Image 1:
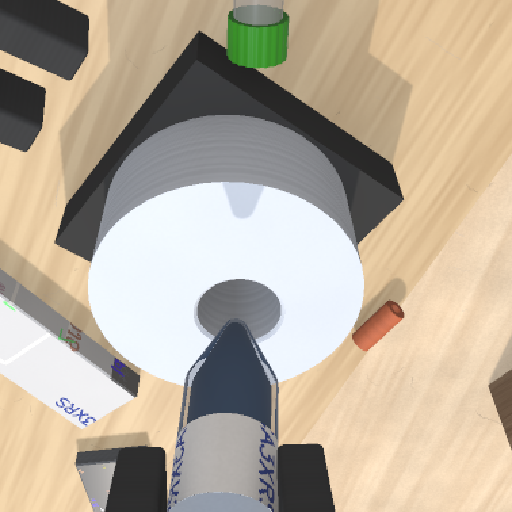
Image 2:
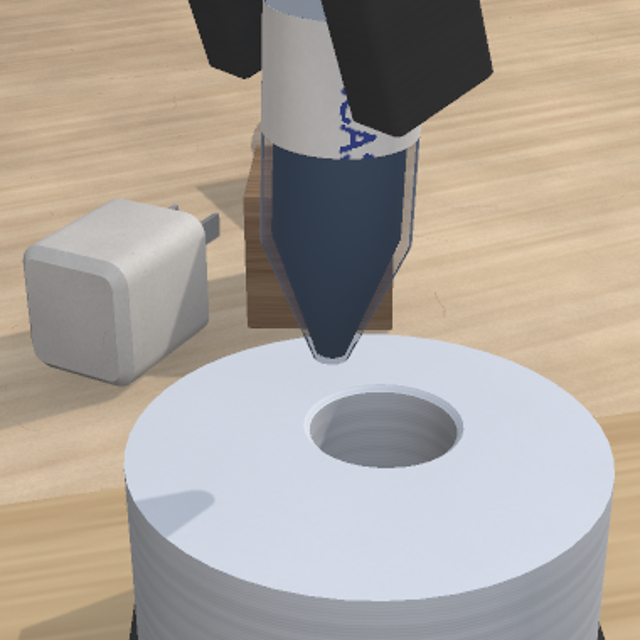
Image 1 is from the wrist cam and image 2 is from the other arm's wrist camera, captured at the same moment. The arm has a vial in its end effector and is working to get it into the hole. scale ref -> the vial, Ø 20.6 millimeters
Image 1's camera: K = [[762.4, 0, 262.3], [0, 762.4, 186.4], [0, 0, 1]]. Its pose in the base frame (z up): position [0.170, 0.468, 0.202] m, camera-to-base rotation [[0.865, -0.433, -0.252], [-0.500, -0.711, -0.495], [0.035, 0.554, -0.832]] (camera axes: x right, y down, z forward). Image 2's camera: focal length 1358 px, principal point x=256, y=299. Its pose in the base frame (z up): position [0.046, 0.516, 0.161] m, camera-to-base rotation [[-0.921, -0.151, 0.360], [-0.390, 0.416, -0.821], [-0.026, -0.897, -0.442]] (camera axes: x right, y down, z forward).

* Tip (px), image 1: x=235, y=326
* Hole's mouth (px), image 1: x=239, y=313
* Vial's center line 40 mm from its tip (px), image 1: x=225, y=471
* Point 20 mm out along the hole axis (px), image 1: x=240, y=371
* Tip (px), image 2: x=330, y=355
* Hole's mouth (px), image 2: x=383, y=423
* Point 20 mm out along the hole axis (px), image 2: x=385, y=305
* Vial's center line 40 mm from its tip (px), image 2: x=342, y=86
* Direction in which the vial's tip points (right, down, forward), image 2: [-0.01, 0.88, 0.48]
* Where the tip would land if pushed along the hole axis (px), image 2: x=331, y=450
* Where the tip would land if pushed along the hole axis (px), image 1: x=235, y=282

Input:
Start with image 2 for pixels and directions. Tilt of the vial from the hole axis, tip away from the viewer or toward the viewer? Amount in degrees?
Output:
Away, 2 degrees

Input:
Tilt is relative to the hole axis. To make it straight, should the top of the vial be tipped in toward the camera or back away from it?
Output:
It should be tipped 2 degrees back away from the camera.

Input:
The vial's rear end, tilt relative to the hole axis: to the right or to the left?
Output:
Right

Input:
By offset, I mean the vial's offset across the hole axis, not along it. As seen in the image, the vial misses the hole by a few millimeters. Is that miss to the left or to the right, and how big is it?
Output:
To the left, 8 mm

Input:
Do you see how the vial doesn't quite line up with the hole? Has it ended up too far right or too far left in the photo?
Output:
It's ended up too far left.

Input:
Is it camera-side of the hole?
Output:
Yes.

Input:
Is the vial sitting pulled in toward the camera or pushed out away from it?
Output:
Pulled in toward the camera, 8 mm.
